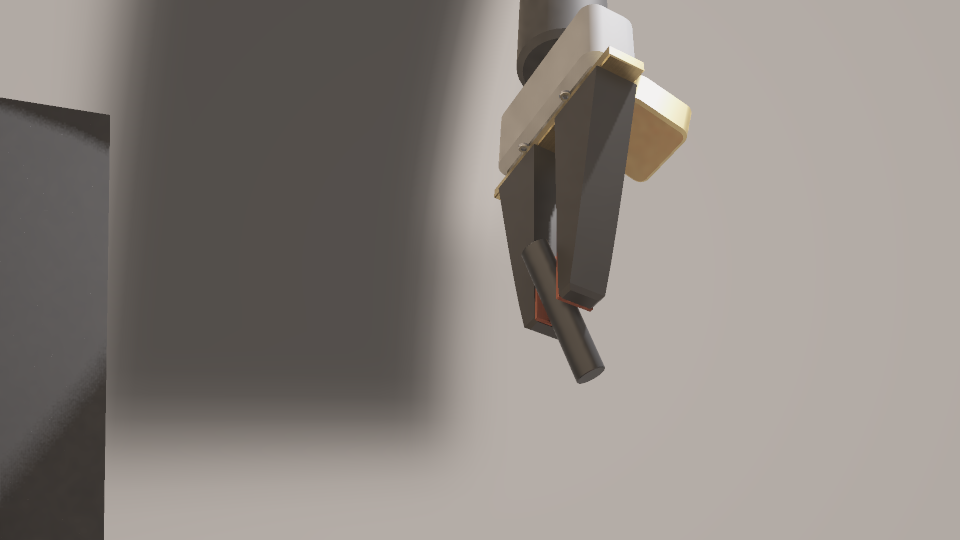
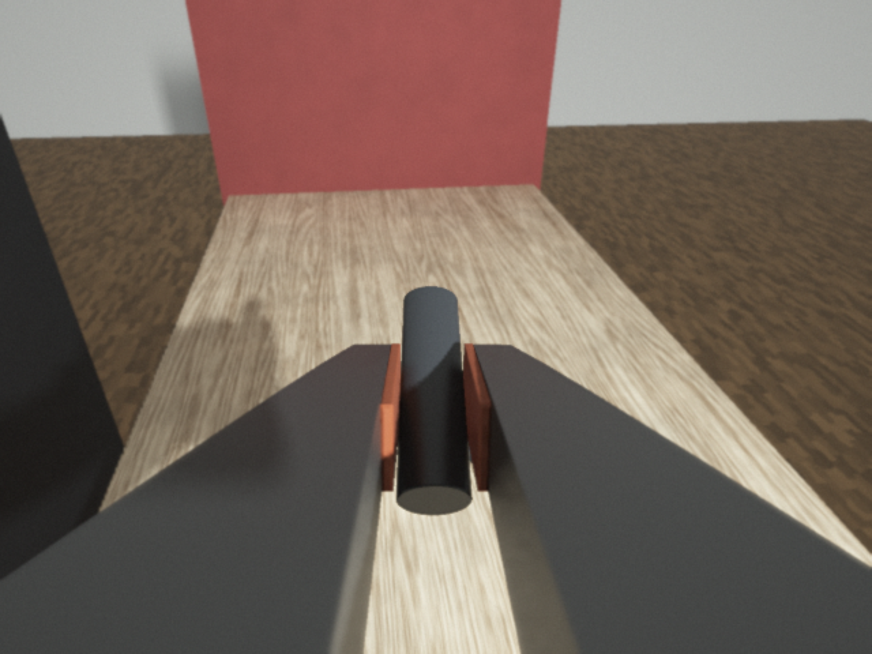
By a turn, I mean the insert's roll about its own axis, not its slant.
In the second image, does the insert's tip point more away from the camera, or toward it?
away
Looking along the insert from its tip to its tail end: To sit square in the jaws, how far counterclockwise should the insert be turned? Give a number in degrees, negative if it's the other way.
0
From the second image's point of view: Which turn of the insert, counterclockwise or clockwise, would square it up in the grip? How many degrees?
0°
